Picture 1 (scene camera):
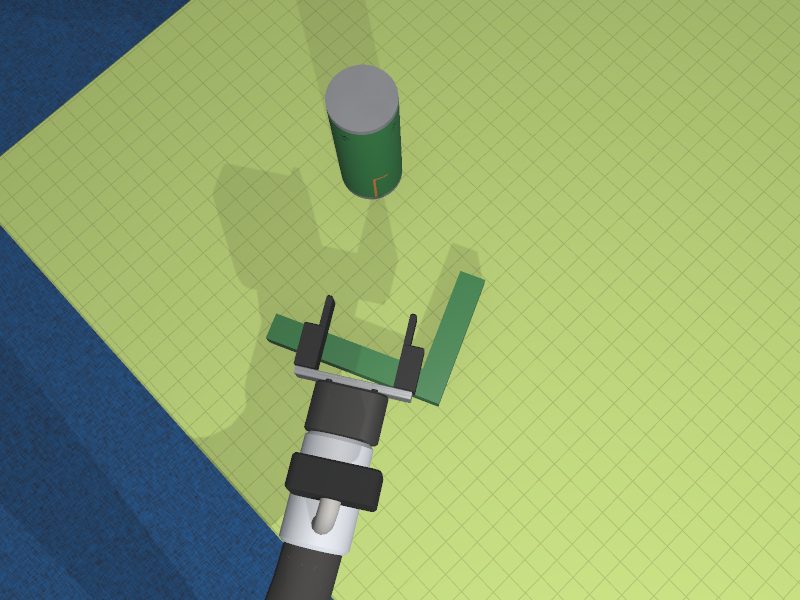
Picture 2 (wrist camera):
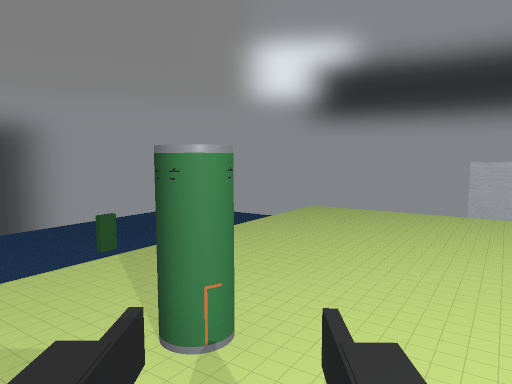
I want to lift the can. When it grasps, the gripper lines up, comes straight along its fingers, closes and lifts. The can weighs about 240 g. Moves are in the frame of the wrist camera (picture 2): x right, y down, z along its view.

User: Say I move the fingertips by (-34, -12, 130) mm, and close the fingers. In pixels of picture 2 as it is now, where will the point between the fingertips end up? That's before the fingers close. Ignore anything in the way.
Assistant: (195, 244)

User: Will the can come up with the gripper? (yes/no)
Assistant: yes

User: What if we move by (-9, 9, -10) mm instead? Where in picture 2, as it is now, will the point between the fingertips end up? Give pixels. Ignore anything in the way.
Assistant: (201, 376)

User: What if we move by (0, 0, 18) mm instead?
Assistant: (235, 316)
